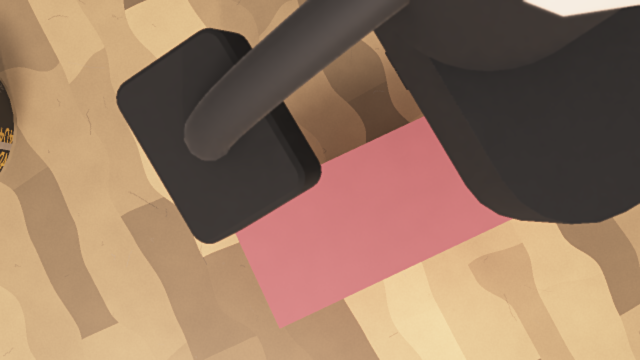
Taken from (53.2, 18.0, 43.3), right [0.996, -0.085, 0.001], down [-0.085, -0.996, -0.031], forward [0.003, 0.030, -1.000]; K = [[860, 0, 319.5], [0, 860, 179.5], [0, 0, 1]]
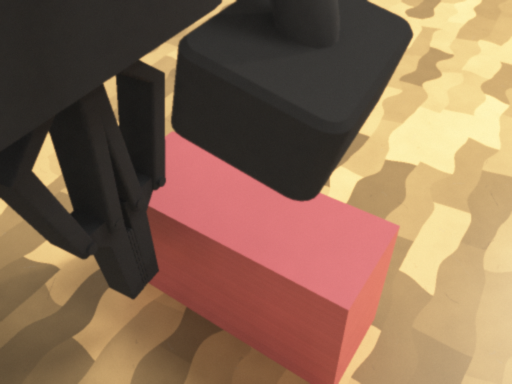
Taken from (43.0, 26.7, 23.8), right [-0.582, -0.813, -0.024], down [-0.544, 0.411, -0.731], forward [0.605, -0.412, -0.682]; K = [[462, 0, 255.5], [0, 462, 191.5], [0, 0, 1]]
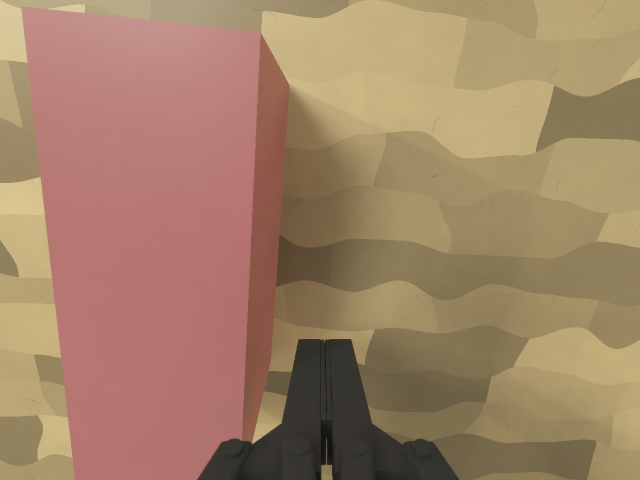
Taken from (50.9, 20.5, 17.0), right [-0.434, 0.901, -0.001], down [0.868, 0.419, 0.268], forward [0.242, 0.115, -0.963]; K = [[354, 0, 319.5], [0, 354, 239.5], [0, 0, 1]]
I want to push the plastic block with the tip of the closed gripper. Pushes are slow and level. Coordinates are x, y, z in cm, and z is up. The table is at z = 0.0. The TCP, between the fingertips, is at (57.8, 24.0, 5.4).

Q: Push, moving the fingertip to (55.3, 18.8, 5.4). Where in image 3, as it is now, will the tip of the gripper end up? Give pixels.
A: (219, 242)

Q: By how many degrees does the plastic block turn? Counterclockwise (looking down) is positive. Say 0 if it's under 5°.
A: 7

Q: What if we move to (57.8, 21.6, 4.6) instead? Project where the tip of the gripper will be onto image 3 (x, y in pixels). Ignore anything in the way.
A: (270, 321)

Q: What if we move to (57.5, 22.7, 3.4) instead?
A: (299, 312)
